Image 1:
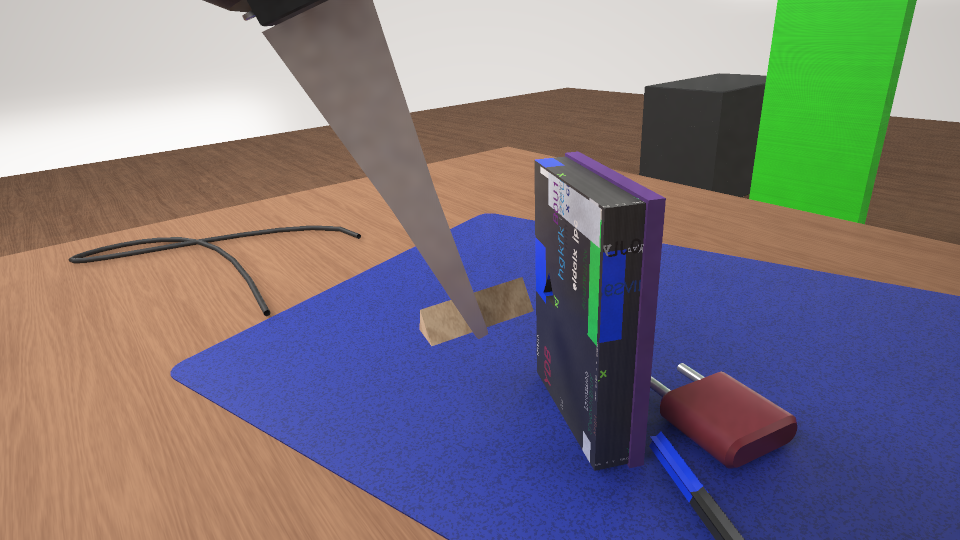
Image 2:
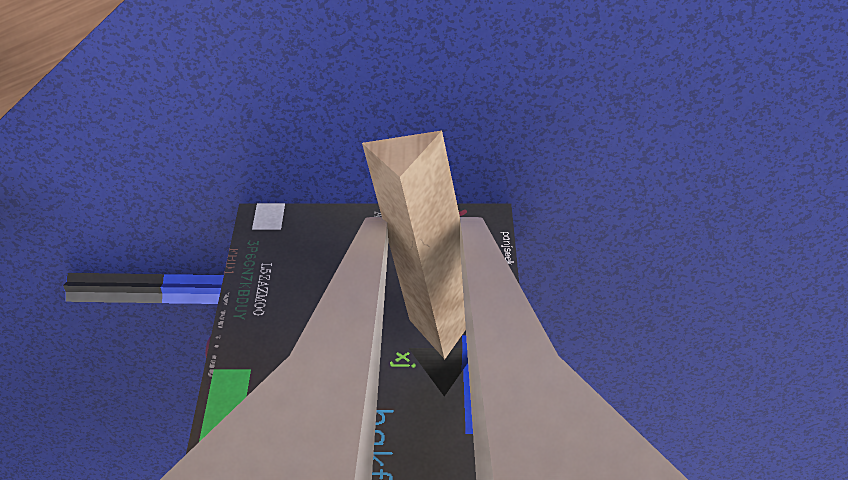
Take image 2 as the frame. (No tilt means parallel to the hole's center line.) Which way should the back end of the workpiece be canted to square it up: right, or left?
It should be canted right.

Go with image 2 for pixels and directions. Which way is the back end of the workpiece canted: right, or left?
It's canted left.

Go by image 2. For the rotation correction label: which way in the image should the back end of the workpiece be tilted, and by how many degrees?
Right, 11°

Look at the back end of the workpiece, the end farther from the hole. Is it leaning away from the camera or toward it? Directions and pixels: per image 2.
Away
